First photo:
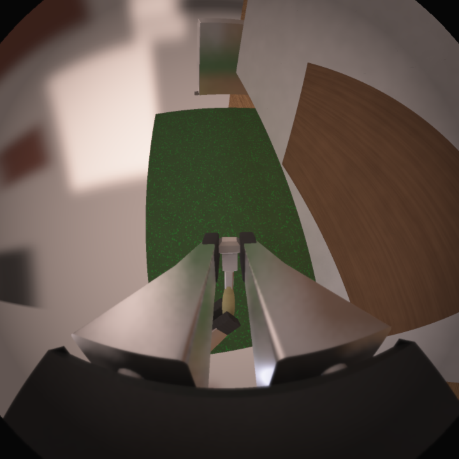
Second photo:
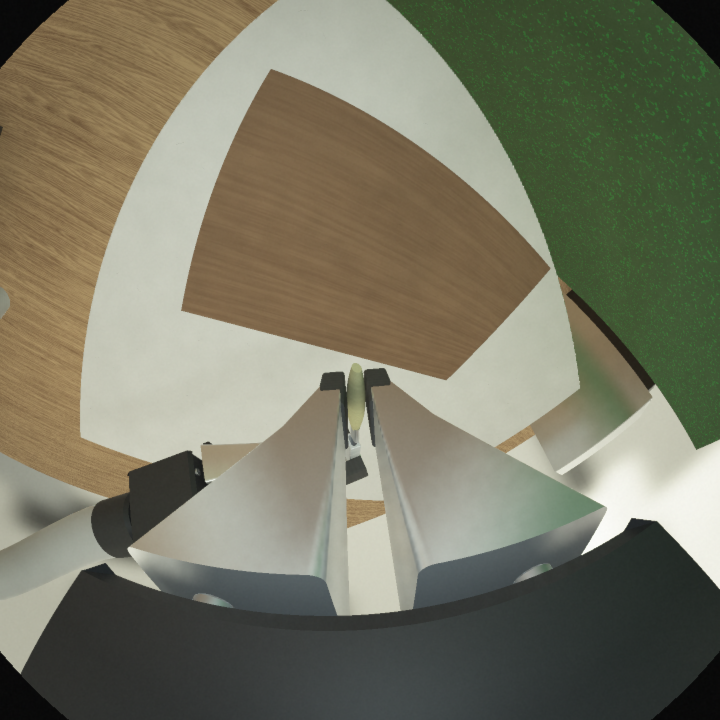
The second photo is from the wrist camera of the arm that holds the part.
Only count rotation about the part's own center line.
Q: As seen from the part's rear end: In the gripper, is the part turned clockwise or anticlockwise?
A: Anticlockwise
